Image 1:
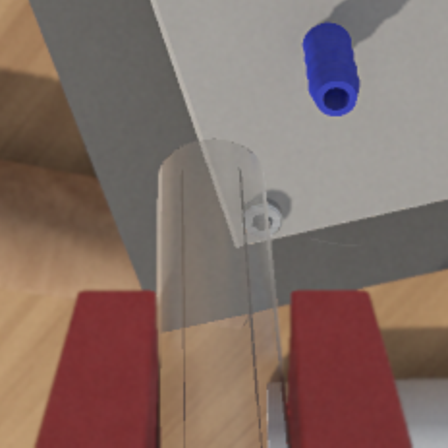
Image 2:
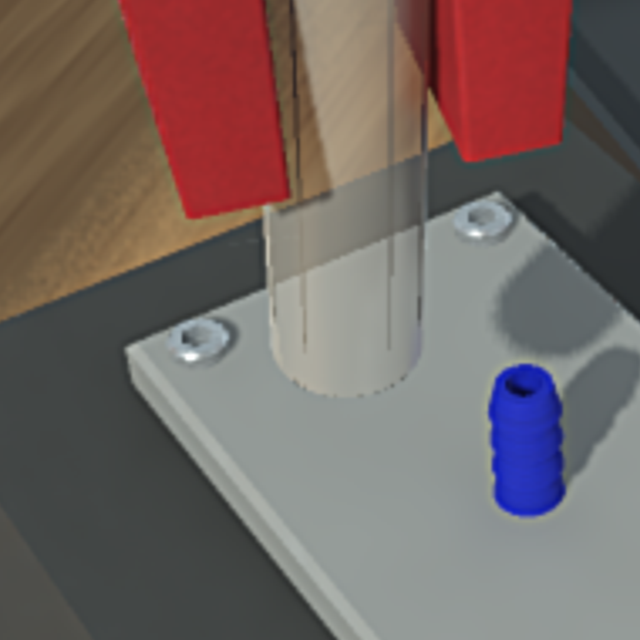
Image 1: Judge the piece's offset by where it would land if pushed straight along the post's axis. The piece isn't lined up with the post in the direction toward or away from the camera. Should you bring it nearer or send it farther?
Nearer
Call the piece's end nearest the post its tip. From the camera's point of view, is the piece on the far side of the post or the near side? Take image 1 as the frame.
The far side
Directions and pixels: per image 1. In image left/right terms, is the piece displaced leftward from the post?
Yes
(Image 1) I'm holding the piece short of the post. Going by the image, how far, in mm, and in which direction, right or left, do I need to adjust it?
15.8 mm, right
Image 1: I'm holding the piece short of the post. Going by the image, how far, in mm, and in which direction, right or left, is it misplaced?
15.8 mm, left
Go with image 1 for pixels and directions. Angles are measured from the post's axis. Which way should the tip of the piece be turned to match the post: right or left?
Right
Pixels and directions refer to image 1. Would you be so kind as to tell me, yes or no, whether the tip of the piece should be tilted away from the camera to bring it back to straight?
Yes
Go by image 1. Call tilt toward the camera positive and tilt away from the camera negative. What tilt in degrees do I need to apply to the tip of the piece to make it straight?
-9°
